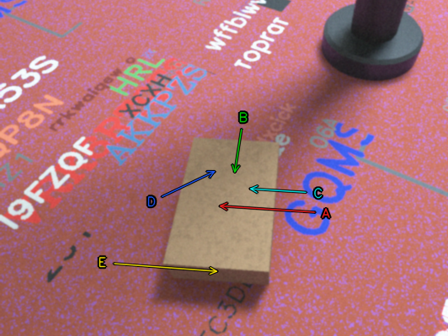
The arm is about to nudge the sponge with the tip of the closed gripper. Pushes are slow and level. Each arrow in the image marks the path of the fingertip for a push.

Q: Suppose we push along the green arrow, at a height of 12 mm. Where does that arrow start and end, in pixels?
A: From (241, 129) to (234, 171)

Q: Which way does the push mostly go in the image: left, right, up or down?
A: down

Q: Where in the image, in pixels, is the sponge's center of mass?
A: (229, 206)

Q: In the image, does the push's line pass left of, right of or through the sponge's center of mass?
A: Through it

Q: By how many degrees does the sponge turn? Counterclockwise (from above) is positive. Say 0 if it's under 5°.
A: 0
